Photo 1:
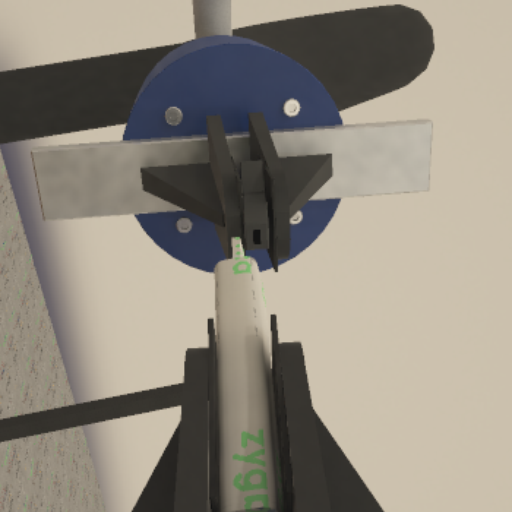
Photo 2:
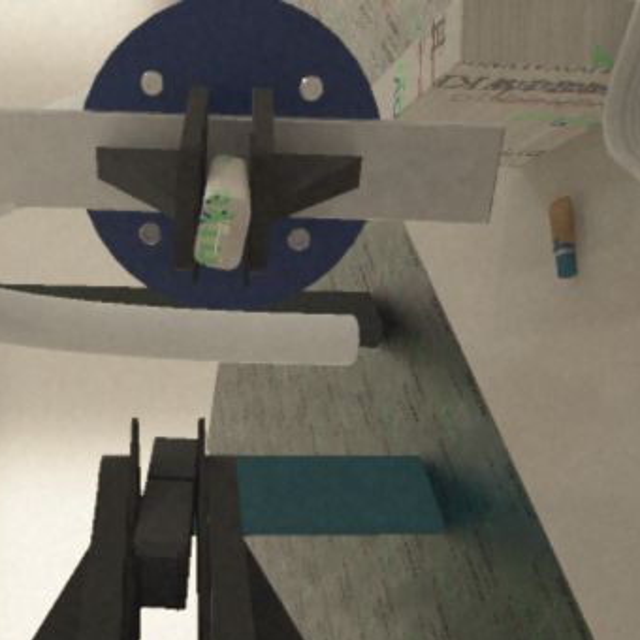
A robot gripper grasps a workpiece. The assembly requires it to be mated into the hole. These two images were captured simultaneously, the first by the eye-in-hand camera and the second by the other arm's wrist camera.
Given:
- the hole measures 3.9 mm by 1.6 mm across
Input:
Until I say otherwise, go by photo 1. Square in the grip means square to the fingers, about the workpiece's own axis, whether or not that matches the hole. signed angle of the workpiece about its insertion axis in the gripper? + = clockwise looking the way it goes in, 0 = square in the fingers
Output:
-9°

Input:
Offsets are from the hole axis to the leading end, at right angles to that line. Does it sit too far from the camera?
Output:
No.

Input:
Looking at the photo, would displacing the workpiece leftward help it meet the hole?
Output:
No

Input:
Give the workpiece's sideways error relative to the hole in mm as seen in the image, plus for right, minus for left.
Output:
-3.7 mm

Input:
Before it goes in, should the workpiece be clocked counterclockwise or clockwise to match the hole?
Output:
clockwise

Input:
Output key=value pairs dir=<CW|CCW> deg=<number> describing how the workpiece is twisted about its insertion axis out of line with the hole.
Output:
dir=CCW deg=9

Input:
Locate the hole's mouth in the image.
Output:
(256, 237)

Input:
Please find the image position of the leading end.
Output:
(238, 245)

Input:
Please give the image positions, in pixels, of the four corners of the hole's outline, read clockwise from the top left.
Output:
(252, 230), (260, 229), (260, 244), (253, 244)

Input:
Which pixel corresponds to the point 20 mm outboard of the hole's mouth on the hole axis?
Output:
(262, 301)

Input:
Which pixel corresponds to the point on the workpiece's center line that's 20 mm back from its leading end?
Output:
(243, 331)

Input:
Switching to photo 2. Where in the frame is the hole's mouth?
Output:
(176, 465)

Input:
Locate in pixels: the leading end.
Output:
(221, 246)

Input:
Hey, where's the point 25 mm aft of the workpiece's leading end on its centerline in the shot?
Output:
(223, 212)

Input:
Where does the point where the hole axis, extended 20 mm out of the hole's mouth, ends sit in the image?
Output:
(185, 400)

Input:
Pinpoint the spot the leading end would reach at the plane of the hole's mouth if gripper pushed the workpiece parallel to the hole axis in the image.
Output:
(216, 303)

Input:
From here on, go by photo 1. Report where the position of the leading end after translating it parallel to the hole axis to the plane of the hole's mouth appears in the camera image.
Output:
(233, 157)
